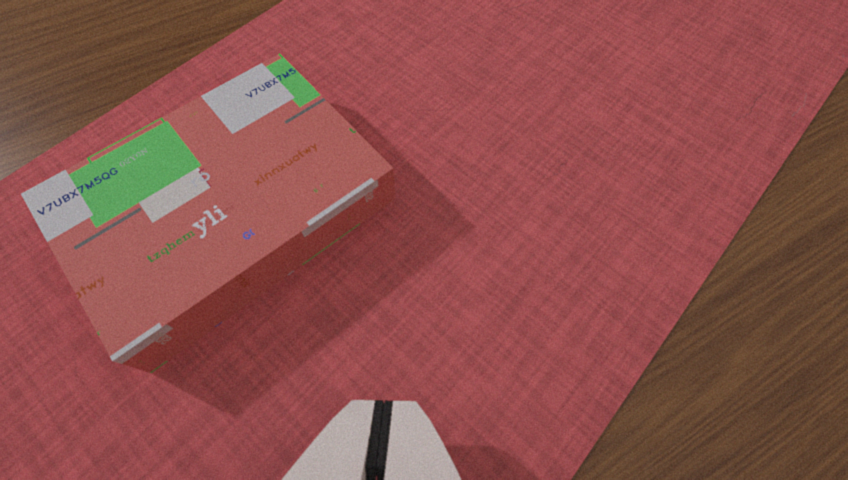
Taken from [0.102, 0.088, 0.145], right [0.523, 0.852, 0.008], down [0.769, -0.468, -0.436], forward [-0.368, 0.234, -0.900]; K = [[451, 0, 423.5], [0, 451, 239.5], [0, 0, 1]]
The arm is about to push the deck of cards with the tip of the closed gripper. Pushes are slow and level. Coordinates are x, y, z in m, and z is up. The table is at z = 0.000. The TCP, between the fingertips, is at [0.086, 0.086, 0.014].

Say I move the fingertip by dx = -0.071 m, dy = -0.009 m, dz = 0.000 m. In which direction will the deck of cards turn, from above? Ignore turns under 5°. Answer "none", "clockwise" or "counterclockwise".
none

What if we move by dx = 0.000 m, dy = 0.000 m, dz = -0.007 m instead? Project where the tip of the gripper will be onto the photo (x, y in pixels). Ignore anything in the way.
[386, 409]

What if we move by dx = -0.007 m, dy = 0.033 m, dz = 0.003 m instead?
[469, 320]

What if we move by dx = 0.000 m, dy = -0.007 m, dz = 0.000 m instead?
[361, 419]
